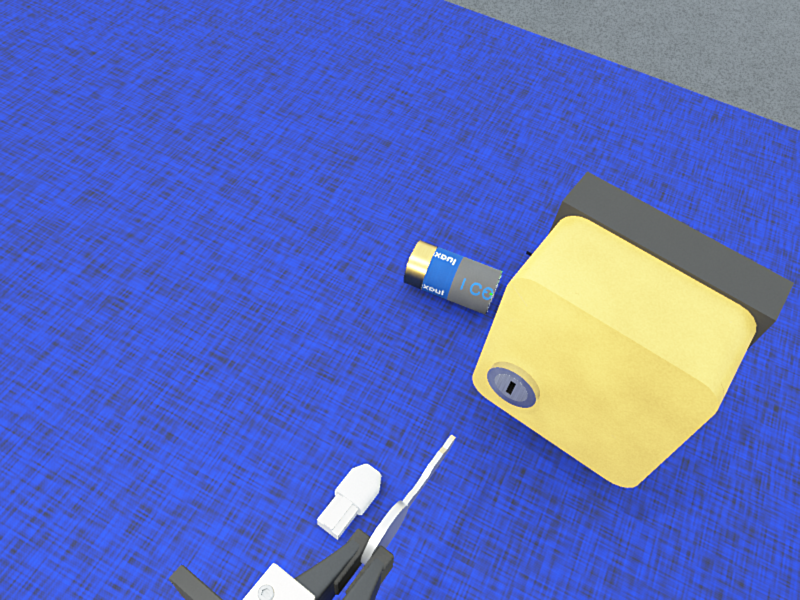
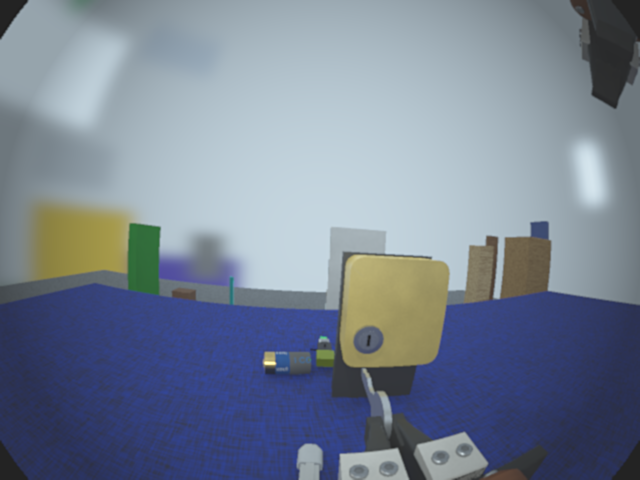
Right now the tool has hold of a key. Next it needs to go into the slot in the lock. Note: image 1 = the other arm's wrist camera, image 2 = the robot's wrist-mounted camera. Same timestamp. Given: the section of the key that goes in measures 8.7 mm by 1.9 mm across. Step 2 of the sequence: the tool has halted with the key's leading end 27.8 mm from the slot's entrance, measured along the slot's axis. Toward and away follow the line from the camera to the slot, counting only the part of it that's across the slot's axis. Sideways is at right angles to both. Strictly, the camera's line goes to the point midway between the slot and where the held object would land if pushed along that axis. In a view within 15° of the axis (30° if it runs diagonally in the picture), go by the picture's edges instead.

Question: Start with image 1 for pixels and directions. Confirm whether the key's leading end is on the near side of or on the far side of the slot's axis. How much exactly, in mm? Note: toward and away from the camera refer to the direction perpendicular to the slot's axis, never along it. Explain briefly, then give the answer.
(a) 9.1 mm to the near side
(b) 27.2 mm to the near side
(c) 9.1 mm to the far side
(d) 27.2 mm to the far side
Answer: Image 1: tip at (453,437), slot at (510,387)
Image 2: tip at (363,370), slot at (368,340)
Let g be the gap along the axis, d the offset away from image 1's camera, and s the offset to the right in image 1
s ≈ -6.5 mm
In image 1 it looks 28.5 mm out along the axis: 0.86 g + 0.52 d + 0.01 s = 28.5
In image 2 it looks -10.5 mm across the axis (right is positive): -0.57 d + 0.82 s = -10.5
Solving: g = 27.7 mm, d = 9.1 mm
So: c
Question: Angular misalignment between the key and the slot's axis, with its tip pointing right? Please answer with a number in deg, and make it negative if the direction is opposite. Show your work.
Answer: Tip at (453,437)
50 mm back along its center line: (377,545)
If it were straight, that would be at (374,542)
The difference has a component of 3.7 px right
At about 2.94 px/mm, that's 3.7 / 2.94 = 1.3 mm
Its tail end leans asin(1.3 / 50) = 1° that way, so its tip points left
So: -1
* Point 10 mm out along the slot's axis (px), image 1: (497,405)
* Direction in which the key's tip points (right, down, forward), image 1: [0.57, -0.64, 0.52]
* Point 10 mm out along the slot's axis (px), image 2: (371,346)
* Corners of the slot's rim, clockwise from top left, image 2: (367,334), (371,334), (369,346), (366,346)
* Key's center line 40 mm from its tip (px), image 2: (377,410)
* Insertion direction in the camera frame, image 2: [0.02, 0.02, 1.00]
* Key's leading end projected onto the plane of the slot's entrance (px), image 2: (357,351)
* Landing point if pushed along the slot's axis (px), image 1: (490,387)
